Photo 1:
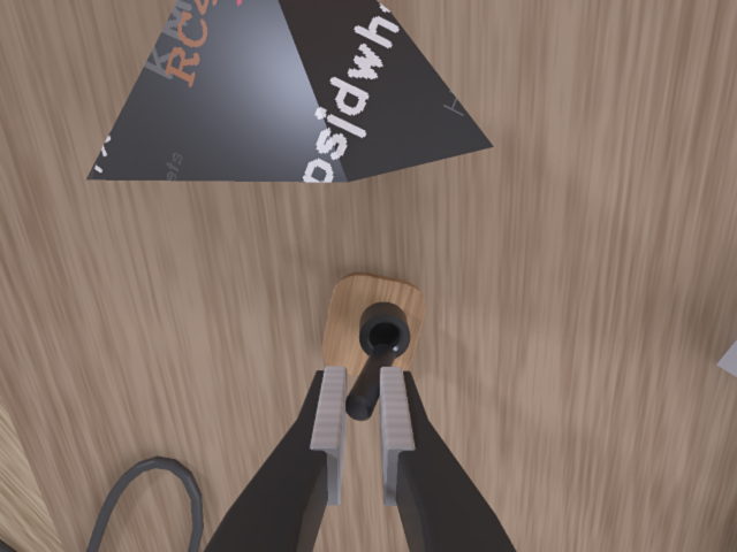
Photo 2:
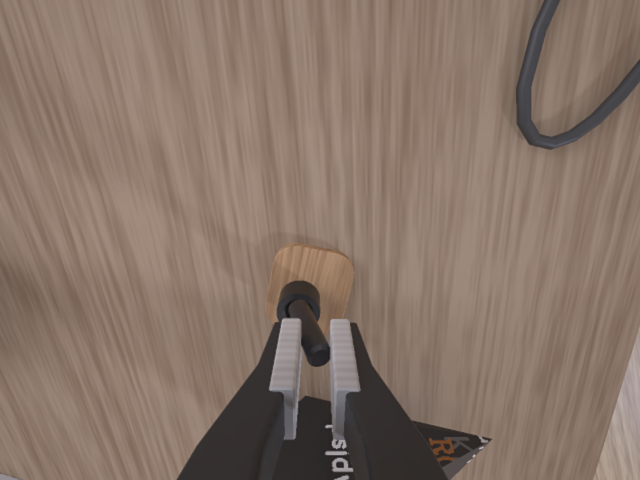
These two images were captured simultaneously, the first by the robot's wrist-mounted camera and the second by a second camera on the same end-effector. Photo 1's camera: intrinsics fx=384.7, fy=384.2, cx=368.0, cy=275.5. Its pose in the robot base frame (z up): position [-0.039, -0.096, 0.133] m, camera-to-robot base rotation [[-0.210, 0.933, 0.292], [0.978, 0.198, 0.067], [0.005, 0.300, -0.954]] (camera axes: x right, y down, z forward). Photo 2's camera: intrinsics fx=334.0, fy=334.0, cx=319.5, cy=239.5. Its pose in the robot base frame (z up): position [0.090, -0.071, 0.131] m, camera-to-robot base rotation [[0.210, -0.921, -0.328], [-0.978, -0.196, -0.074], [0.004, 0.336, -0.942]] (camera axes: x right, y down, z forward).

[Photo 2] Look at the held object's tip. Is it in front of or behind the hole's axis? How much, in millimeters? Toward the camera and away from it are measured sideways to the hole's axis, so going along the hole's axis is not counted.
4.1 mm in front
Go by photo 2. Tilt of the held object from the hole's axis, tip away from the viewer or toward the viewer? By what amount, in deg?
3 degrees away
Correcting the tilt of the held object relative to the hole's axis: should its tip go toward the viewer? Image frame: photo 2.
yes
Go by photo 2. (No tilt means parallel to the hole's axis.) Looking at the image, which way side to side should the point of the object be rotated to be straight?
Right
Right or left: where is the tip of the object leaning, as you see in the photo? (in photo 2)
left
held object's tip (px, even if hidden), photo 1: (384, 352)
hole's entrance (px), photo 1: (384, 338)
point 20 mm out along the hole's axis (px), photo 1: (387, 369)
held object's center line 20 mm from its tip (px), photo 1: (368, 387)
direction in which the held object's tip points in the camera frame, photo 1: [0.27, -0.31, 0.91]
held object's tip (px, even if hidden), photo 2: (298, 307)
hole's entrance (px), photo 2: (298, 313)
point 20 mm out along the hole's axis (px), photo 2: (294, 344)
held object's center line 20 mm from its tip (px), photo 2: (311, 337)
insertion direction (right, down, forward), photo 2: [0.00, -0.34, 0.94]
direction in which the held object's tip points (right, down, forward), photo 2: [-0.28, -0.31, 0.91]
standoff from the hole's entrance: 2.8 mm
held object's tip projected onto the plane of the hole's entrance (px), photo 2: (298, 303)
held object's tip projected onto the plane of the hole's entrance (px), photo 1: (384, 348)
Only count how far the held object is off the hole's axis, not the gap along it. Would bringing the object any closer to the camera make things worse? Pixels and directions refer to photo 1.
No
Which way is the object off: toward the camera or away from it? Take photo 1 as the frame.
Away from the camera, 4.1 mm.
